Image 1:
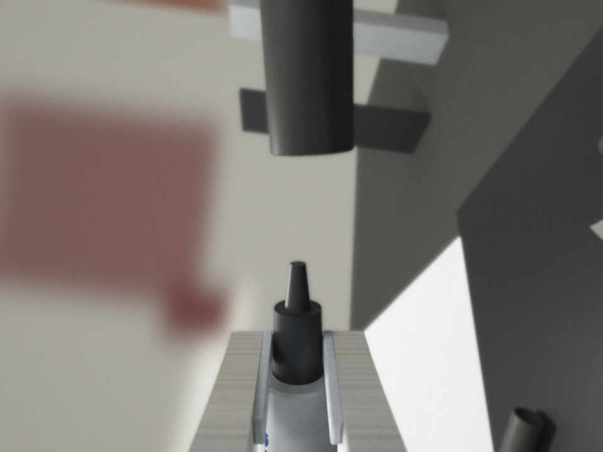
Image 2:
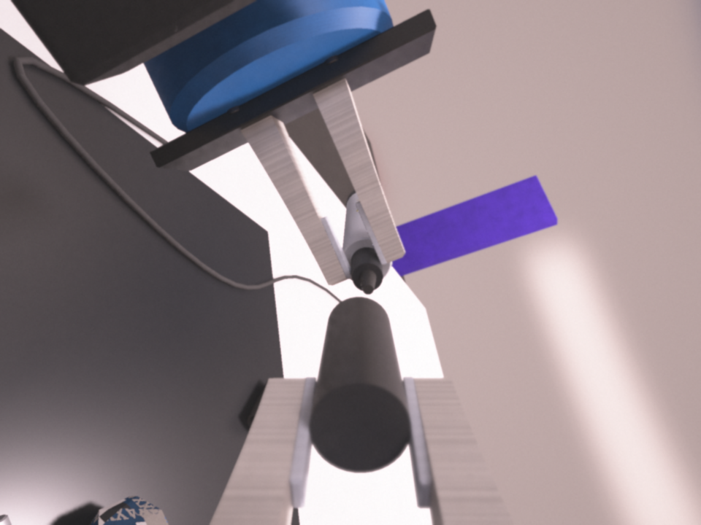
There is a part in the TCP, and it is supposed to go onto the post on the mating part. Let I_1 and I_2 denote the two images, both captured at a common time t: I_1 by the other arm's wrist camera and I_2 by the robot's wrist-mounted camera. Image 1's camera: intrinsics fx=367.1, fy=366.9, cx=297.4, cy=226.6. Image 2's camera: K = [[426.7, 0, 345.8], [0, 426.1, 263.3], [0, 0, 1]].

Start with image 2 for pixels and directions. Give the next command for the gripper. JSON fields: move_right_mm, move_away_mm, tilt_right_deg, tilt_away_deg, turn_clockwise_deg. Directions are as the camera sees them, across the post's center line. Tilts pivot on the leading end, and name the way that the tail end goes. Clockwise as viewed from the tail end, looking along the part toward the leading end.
{"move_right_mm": 3.1, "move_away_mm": 0.2, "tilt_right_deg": 0, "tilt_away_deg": 7, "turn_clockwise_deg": 0}

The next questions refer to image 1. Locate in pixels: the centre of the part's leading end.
(311, 151)

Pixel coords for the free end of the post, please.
(297, 263)

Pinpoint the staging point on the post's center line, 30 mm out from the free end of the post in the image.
(297, 115)

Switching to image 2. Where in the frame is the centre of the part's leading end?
(358, 326)

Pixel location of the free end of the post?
(368, 290)

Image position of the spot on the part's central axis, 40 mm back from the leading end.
(359, 416)

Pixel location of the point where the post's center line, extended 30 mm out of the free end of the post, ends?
(371, 340)

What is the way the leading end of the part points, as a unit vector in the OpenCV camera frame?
[0.02, -0.24, 0.97]

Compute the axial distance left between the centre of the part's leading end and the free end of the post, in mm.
23.1 mm

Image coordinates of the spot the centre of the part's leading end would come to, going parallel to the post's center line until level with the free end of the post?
(358, 289)

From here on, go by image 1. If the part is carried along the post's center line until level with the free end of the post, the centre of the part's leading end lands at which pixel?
(311, 265)

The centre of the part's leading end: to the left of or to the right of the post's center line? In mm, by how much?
Right, 2.8 mm

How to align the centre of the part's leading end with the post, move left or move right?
Left

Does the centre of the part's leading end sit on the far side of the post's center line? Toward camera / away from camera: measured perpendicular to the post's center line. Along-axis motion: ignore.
No
